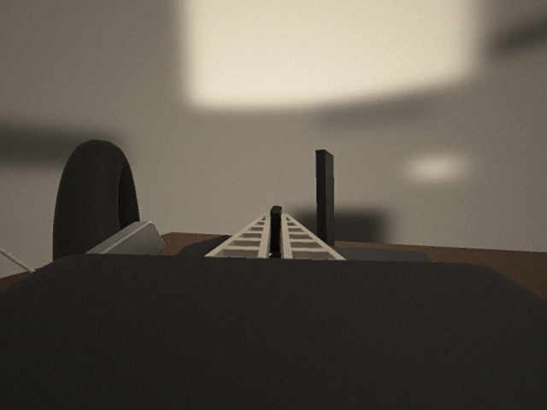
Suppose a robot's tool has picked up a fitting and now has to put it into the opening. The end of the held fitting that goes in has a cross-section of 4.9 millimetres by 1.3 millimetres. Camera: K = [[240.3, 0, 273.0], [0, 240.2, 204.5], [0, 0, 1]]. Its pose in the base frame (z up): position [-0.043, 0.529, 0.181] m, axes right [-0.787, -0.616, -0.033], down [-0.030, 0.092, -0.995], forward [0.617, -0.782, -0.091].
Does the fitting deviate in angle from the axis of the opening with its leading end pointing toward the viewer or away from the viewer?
away
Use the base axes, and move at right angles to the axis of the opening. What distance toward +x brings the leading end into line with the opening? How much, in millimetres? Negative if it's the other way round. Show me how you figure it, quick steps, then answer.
Move to the right ≈ 0.9 mm, along [-0.70, -0.66, 0.27]
Move away from the viewer ≈ -4.2 mm, along [0.71, -0.65, 0.27]
x: 0.9 × -0.7 + -4.2 × 0.71 = -3.6 mm
Final answer: -3.6
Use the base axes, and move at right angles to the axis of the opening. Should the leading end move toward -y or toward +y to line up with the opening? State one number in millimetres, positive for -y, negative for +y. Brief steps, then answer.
Move to the right ≈ 0.9 mm, along [-0.70, -0.66, 0.27]
Move away from the viewer ≈ -4.2 mm, along [0.71, -0.65, 0.27]
y: 0.9 × -0.66 + -4.2 × -0.65 = 2.1 mm
Final answer: -2.1
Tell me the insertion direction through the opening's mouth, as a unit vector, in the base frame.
[0.00, -0.39, -0.92]
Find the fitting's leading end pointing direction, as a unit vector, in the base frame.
[0.31, -0.32, -0.90]
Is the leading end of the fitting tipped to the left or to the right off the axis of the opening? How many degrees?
left, 15°
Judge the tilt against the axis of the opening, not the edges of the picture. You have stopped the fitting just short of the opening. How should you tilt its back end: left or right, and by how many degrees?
Left, 15°
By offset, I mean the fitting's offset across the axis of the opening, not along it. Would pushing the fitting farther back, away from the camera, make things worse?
Yes
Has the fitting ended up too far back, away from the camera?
Yes
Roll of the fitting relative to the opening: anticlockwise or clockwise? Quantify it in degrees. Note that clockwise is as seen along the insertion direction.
Unclear from this view: somewhere between 11° clockwise and 38° anticlockwise. A closer look or another angle would help.
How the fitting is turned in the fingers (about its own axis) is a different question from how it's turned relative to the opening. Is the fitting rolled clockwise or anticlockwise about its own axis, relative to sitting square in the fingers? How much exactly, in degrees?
Can't tell exactly from this view: somewhere between 43° clockwise and 6° anticlockwise. A closer look or another angle would help.
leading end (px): (275,254)
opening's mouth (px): (278,259)
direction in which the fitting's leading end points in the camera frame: [-0.01, 0.86, 0.52]
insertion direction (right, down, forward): [0.27, 0.88, 0.39]
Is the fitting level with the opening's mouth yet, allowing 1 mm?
yes
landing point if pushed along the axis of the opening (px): (275,255)
